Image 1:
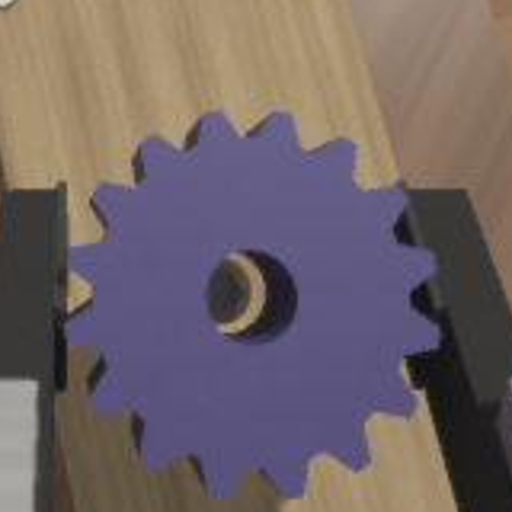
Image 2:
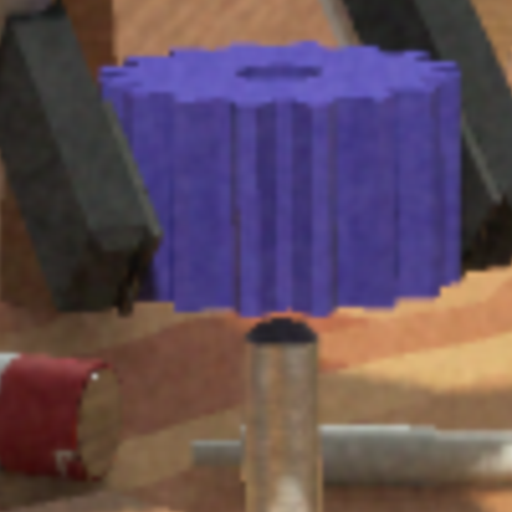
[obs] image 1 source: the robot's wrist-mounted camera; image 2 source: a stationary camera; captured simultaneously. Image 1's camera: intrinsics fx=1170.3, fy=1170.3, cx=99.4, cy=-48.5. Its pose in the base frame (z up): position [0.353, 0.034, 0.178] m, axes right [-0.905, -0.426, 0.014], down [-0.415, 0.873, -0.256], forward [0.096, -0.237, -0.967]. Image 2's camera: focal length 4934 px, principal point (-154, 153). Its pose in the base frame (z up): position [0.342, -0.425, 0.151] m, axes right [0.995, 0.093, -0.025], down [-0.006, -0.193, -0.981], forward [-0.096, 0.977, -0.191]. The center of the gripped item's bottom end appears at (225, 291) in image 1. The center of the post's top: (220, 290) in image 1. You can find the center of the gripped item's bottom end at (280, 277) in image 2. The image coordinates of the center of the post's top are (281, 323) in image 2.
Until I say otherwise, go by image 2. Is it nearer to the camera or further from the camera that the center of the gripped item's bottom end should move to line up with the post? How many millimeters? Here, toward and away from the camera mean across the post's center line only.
0.1 mm further
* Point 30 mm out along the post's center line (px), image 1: (260, 299)
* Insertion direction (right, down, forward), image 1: [-0.01, 0.26, 0.97]
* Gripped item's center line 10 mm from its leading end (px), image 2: (279, 173)
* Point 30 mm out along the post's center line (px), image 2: (279, 9)
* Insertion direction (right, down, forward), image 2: [0.02, 0.98, 0.19]
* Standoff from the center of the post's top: 4.4 mm
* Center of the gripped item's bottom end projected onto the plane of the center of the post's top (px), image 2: (281, 323)
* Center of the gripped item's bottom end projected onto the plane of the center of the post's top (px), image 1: (220, 290)
